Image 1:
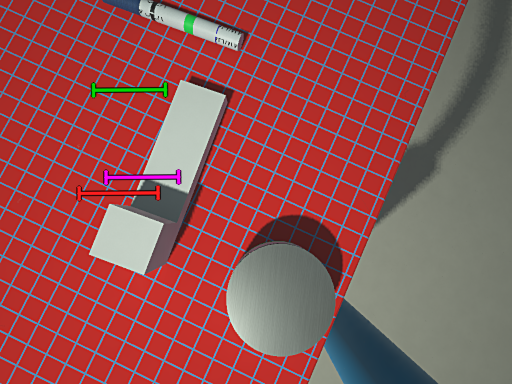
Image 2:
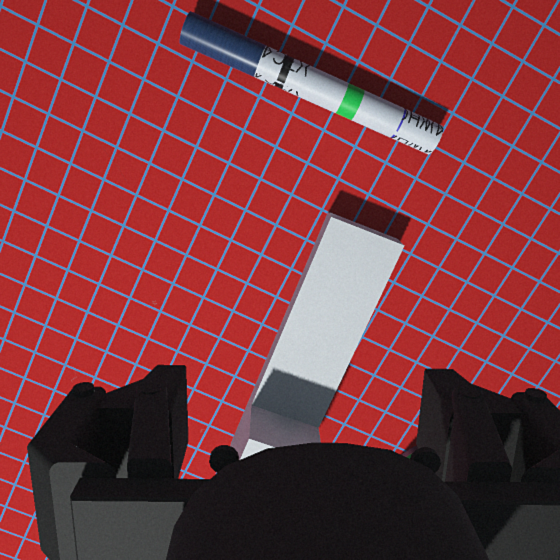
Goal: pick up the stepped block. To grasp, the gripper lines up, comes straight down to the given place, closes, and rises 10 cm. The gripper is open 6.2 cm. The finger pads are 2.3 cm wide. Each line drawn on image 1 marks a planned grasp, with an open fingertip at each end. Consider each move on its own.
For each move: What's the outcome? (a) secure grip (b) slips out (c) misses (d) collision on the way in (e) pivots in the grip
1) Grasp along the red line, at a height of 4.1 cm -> b
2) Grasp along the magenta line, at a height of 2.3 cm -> c
